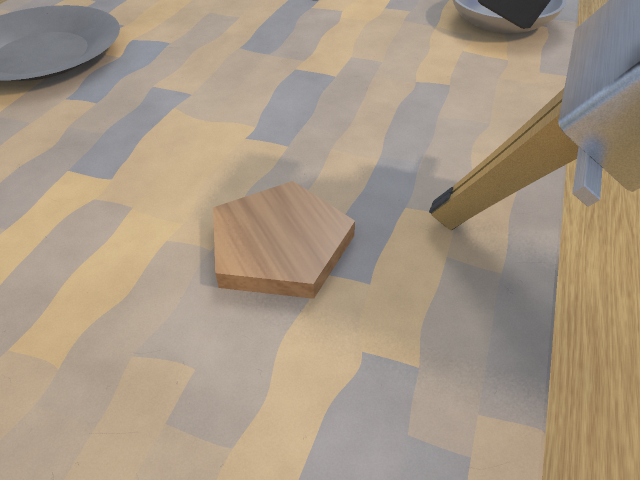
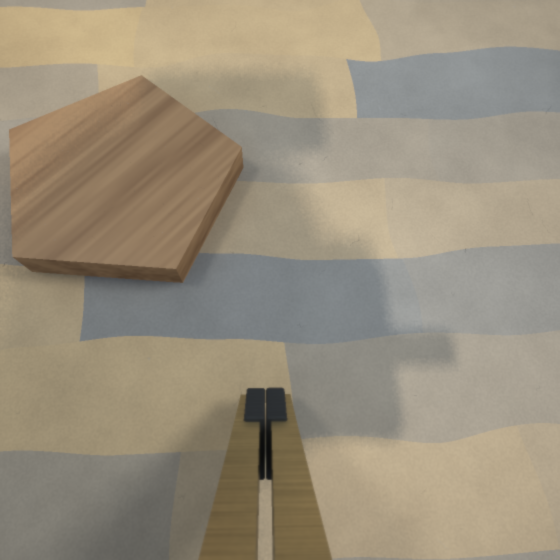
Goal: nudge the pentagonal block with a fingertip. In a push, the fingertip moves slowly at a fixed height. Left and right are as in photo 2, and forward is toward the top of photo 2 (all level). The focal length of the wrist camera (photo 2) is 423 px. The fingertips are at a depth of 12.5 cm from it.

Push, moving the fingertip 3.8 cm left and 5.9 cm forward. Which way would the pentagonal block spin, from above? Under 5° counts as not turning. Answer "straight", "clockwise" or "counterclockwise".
straight
